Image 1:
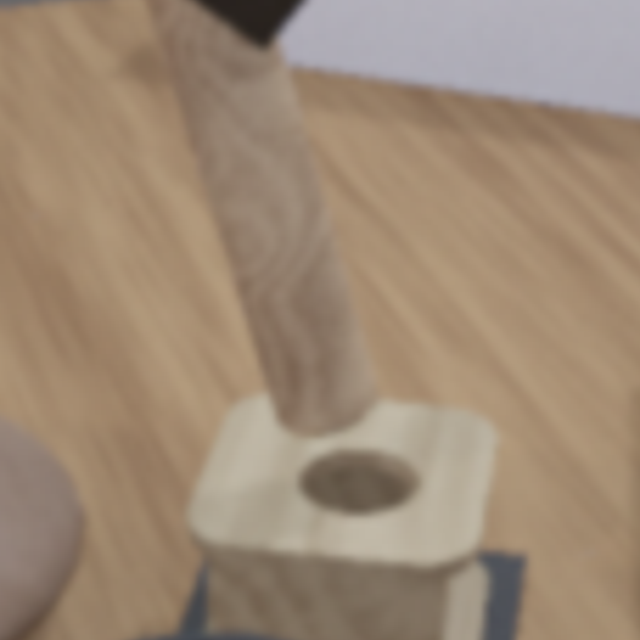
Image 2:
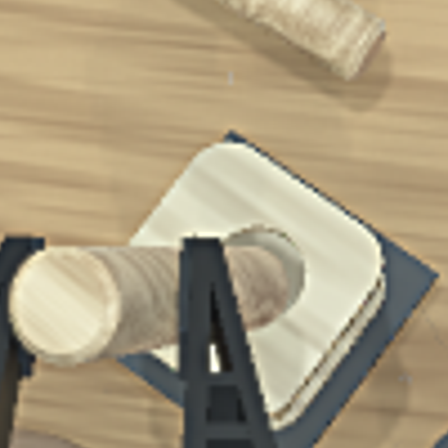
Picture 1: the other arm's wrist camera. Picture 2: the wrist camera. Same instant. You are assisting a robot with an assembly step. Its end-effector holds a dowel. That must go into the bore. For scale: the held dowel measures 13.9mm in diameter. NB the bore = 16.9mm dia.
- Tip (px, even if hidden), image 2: (250, 288)

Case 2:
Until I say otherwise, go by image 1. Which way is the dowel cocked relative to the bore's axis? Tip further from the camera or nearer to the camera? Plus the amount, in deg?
Nearer, 4°

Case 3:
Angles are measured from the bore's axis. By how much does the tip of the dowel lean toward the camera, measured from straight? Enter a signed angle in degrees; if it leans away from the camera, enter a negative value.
4°
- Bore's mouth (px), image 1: (358, 481)
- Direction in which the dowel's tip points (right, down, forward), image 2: [0.28, 0.15, 0.95]
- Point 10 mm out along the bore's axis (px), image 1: (359, 418)

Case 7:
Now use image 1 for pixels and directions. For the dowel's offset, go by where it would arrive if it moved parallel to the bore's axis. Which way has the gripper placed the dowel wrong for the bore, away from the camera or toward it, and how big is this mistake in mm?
Toward the camera, 2.1 mm.

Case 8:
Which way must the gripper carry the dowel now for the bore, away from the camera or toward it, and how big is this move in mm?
Away from the camera, 2.1 mm.
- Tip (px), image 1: (330, 416)

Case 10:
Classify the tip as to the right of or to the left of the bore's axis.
Left

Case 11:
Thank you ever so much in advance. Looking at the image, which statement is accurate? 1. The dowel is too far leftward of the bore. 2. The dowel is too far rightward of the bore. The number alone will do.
1
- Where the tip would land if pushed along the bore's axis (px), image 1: (330, 489)

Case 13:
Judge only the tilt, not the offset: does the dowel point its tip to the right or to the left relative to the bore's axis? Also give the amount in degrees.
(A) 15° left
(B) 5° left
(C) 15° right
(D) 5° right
C
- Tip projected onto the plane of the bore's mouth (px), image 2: (257, 299)
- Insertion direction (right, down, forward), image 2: [0.10, 0.35, 0.93]
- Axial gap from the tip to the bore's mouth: 11.6 mm
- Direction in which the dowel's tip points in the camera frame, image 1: [0.25, 0.82, 0.51]
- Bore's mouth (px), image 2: (256, 274)
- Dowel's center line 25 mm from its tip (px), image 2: (203, 292)

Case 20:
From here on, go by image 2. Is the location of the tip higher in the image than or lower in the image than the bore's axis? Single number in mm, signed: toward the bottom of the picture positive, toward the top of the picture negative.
4.4

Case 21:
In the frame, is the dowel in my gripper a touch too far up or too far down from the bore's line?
down
